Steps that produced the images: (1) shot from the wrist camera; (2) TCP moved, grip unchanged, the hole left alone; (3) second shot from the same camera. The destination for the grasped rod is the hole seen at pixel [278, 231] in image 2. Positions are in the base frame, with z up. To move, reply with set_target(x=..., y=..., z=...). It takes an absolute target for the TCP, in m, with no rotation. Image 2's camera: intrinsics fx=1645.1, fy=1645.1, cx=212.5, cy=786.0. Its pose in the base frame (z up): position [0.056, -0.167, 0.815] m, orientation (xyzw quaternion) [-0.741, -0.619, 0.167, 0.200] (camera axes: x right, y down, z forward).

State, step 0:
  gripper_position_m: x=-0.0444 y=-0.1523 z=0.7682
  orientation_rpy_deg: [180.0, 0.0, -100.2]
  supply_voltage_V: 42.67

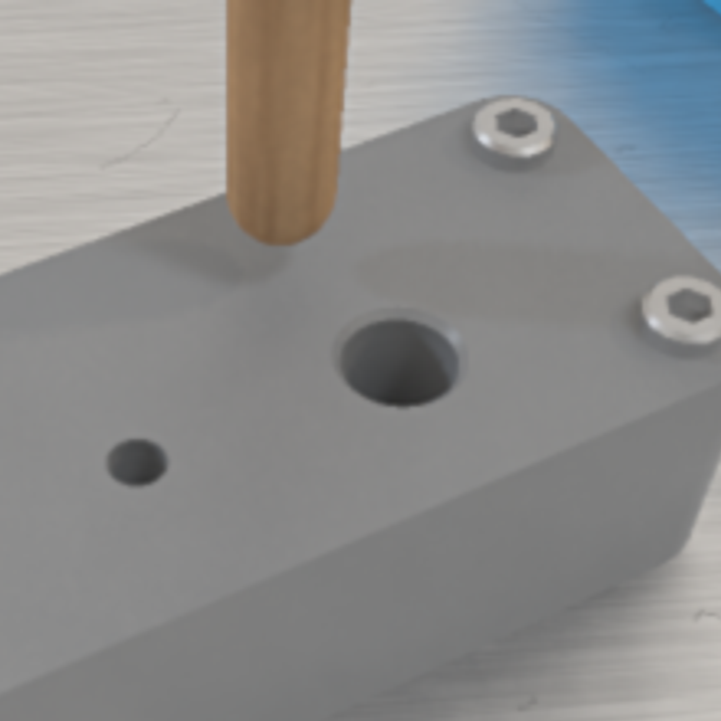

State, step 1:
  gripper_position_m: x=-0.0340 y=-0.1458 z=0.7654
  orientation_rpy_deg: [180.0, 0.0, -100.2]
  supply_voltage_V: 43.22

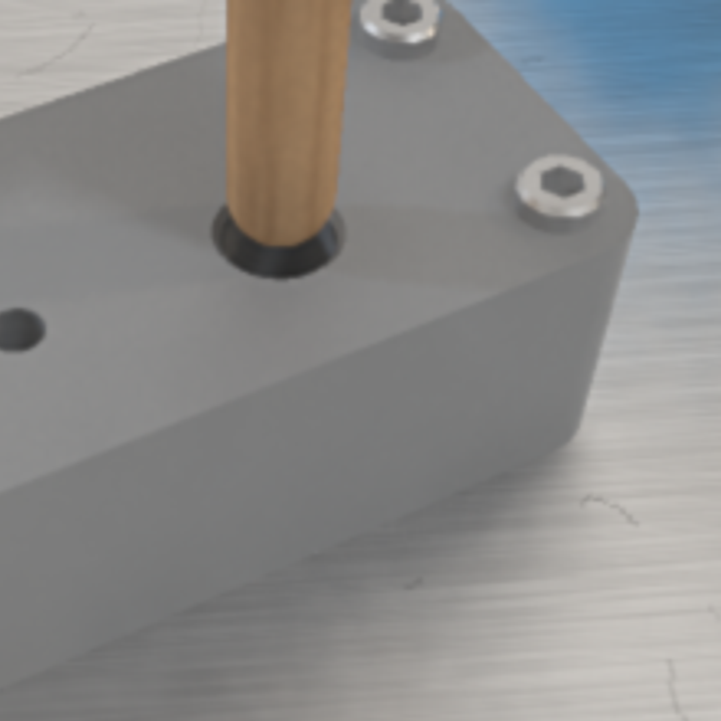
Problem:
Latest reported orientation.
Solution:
[180.0, 0.0, -100.2]
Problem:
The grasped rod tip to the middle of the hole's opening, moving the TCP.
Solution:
set_target(x=-0.0341, y=-0.1458, z=0.7652)
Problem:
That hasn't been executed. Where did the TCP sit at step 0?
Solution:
x=-0.0444 y=-0.1523 z=0.7682
